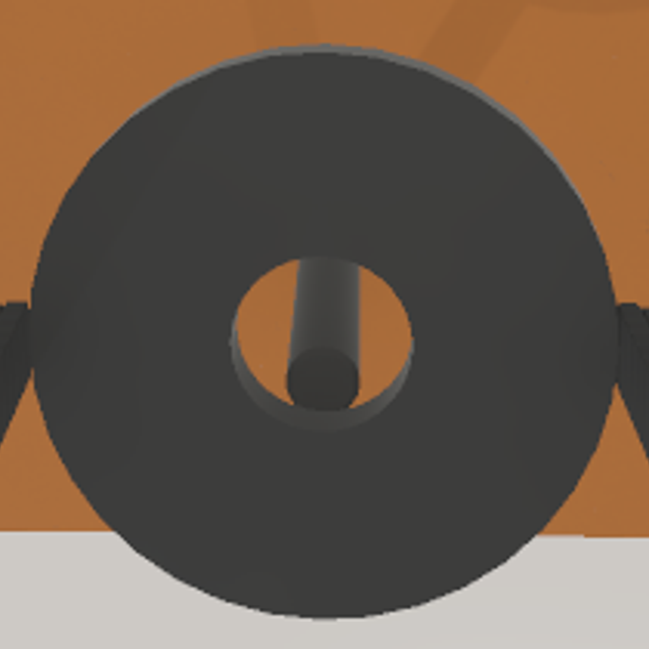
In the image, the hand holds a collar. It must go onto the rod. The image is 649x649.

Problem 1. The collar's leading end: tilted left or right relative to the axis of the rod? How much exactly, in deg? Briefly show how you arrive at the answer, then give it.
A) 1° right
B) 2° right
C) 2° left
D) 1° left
Leading end at [324, 327]
10 mm back along its center line: [317, 364]
If it were straight, that would be at [322, 367]
The difference has a component of 5.0 px left
At about 12.5 px/mm, that's 5.0 / 12.5 = 0.4 mm
Its tail end leans asin(0.4 / 10) = 2° that way, so its leading end points right
So: B
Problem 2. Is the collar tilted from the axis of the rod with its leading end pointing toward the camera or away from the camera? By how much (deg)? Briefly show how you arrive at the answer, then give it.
Leading end at [324, 327]
10 mm back along its center line: [317, 364]
If it were straight, that would be at [322, 367]
The difference has a component of 3.1 px toward the camera
At about 11.84 px/mm, that's 3.1 / 11.84 = 0.3 mm
Its tail end leans asin(0.3 / 10) = 2° that way, so its leading end points away from the camera
So: 2° away
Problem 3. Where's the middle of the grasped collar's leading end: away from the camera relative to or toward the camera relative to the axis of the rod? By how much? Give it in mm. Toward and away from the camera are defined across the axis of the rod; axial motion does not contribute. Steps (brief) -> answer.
Leading end at [324, 327], rod at [322, 384]
Gap along the axis ≈ 1.3 mm
Pushed straight on, it lands at [324, 322]
Its miss has a component of 61.9 px toward the camera
Scale that way ≈ 10.98 px/mm
Offset = 61.9 / 10.98 = 5.6 mm
So: 5.6 mm toward
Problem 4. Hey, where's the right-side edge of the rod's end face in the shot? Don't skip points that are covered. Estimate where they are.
[354, 385]
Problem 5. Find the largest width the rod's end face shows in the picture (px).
62
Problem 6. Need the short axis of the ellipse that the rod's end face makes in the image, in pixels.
59
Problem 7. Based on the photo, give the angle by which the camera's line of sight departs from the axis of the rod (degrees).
21
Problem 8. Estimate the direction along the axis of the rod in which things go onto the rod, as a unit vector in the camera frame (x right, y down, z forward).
[0.01, -0.22, 0.97]
